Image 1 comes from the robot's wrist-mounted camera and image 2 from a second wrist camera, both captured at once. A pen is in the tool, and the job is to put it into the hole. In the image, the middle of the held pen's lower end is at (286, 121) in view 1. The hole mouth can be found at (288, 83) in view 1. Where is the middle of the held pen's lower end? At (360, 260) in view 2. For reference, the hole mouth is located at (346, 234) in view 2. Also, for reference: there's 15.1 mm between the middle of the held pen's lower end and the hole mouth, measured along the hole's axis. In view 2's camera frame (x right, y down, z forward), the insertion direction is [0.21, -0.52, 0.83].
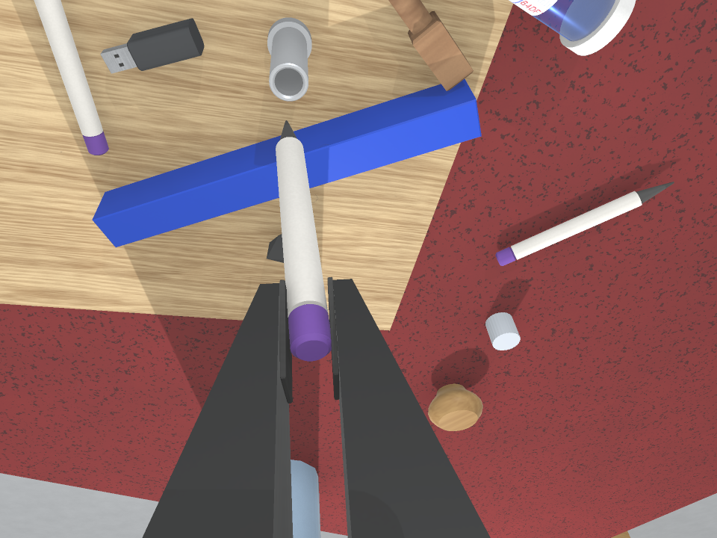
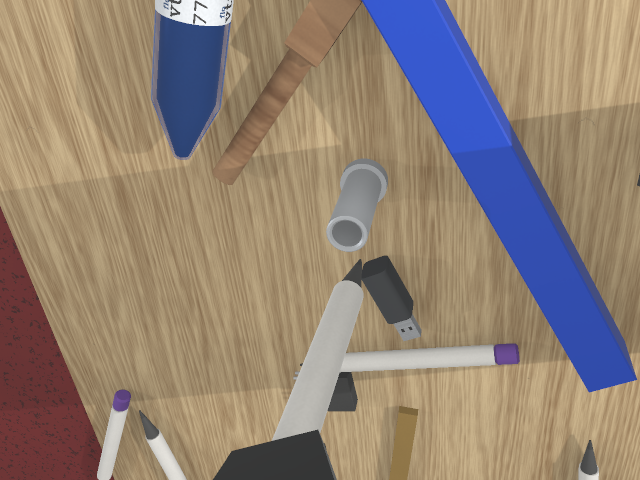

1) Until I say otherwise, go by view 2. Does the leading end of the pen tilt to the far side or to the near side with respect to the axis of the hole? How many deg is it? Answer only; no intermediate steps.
Far side, 3 deg

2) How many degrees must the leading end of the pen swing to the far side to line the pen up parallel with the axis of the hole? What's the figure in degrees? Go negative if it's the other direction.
-3

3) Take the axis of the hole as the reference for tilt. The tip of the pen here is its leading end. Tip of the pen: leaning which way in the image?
Right

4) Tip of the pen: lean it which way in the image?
Left

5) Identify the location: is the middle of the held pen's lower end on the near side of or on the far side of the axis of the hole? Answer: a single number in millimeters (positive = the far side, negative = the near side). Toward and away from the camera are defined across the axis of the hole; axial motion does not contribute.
-2

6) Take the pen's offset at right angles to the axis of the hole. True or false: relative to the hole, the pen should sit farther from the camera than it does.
True
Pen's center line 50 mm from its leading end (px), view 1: (296, 207)
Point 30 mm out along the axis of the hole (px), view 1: (287, 124)
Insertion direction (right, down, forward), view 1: [-0.09, -0.68, 0.72]
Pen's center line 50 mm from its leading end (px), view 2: (321, 366)
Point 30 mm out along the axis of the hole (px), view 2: (328, 288)
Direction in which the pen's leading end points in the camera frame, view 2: [0.24, -0.47, 0.85]
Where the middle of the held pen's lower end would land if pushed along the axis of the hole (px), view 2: (367, 234)
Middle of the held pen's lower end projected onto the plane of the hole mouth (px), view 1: (287, 101)

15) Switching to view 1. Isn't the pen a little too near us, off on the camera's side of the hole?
No

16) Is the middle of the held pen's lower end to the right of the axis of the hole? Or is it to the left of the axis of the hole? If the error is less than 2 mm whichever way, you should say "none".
none

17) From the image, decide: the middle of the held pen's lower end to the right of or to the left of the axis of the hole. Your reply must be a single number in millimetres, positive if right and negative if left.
0
